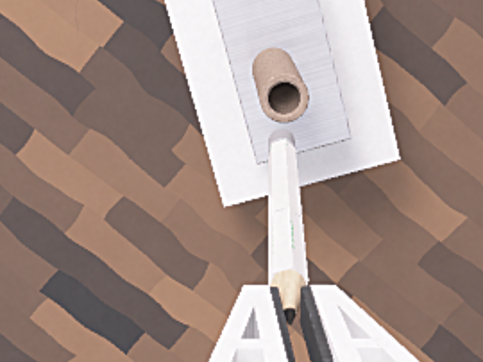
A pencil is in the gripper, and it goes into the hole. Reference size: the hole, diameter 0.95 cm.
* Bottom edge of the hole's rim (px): [283, 114]
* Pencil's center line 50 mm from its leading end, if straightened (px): [295, 186]

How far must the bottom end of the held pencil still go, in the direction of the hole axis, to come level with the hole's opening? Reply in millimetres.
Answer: Can't tell exactly when looking along the axis: roughly 0 to 15 mm. A look from the side would help.
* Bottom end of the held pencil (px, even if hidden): [281, 141]
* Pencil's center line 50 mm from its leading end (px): [283, 189]

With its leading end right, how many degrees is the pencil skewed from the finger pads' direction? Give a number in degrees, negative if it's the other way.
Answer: +4
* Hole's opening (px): [284, 98]
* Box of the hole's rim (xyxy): [268, 82, 300, 114]

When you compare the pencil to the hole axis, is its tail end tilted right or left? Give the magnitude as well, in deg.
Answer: Left, 3°
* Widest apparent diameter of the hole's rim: 33 px
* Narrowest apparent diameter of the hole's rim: 32 px
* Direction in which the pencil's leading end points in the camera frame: [0.08, -0.33, 0.94]

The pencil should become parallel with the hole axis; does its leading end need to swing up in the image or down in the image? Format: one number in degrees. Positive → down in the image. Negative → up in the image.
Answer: +1

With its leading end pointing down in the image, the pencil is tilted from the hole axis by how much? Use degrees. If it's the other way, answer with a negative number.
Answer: -1

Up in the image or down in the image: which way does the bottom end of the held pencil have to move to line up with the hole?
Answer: Up

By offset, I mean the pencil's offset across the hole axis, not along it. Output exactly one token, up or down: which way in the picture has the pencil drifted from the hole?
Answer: down
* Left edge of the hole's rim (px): [268, 98]
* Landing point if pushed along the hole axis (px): [281, 140]
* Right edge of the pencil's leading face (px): [291, 141]
